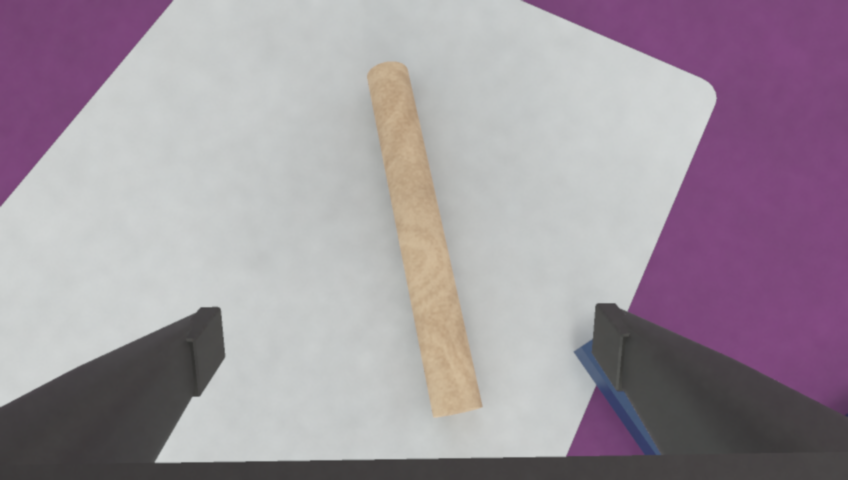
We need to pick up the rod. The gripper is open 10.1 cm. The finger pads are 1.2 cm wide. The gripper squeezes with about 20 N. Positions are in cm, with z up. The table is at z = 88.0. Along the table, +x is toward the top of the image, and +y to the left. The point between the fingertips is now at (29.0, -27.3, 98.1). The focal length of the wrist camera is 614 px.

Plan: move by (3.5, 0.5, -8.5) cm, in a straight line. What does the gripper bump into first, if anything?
Nothing

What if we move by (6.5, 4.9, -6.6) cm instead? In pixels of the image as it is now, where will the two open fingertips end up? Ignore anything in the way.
(167, 204) and (415, 203)

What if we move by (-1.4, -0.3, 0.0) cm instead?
(230, 386) and (610, 381)
